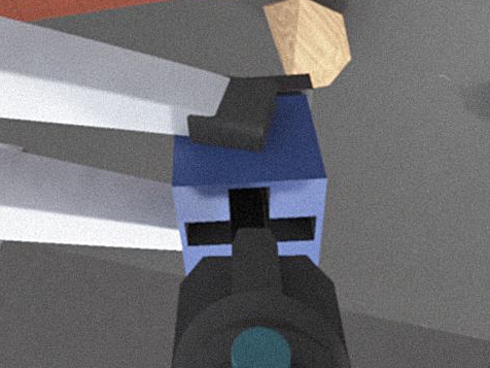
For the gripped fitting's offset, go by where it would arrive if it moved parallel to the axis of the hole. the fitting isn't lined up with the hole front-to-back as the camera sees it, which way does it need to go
back, away from the camera

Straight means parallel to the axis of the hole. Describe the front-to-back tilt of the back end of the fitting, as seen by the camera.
Leaning toward the camera

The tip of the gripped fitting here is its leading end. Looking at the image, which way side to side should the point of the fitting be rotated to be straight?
Left

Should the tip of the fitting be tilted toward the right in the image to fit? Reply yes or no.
no
